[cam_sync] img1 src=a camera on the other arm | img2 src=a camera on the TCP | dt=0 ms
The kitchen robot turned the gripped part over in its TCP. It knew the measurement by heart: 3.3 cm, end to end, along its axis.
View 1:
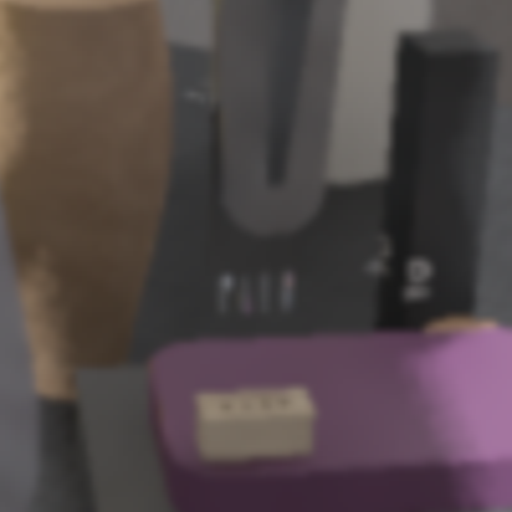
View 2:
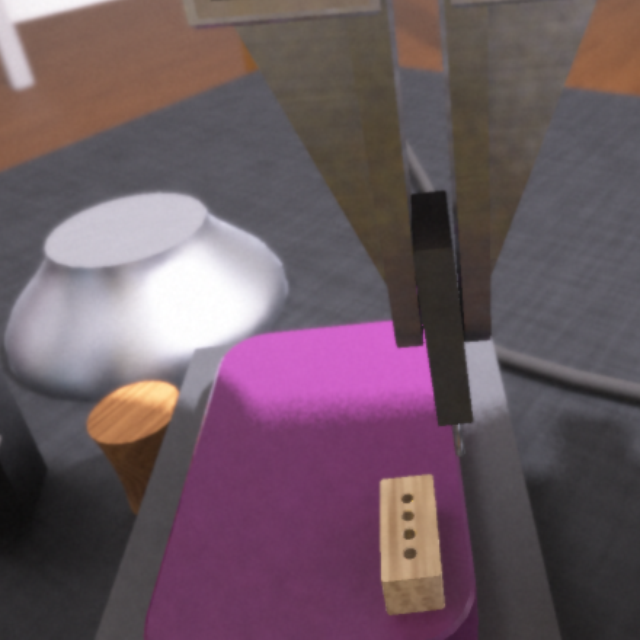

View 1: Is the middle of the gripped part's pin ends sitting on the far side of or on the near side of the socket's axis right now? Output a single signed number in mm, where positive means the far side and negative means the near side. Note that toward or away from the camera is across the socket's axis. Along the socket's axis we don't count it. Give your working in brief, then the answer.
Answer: View 1: tip at (253, 310), socket at (255, 404)
View 2: tip at (457, 424), socket at (408, 524)
Let g be the gap along the axis, d the offset away from view 1's camera, and s the offset to the right in view 1
s ≈ -0.8 mm
In view 1 it looks 15.3 mm out along the axis: 0.88 g + 0.48 d = 15.3
In view 2 it looks 8.6 mm across the axis (right is positive): -0.97 d + 0.25 s = 8.6
Solving: g = 22.3 mm, d = -9.1 mm
Answer: -9.1
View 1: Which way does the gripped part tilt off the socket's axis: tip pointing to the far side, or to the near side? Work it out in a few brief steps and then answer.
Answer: If it were straight, the gripped part would be seen about 65° from end-on
It's seen about 67° from end-on
Its back end leans 67 - 65 = 2° to the far side, so its tip points to the near side
Answer: Near side
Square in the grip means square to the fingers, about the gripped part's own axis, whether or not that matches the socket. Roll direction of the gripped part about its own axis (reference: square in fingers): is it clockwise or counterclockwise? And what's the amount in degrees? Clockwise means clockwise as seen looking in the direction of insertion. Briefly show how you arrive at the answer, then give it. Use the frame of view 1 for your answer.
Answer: Across its tip, its midline runs from (218, 311) to (289, 309)
Square in the fingers, that would run from (218, 311) to (289, 309)
So it's rolled about 0°
Answer: 0°
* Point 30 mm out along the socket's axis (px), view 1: (261, 245)
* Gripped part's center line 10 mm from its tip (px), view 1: (255, 252)
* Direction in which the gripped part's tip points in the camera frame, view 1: [-0.07, 0.93, 0.37]
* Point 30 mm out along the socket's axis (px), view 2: (388, 377)
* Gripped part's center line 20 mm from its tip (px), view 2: (442, 308)
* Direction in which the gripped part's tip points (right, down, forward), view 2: [0.11, 0.86, 0.50]
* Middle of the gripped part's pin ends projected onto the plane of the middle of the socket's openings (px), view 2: (465, 531)
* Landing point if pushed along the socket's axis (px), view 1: (249, 429)
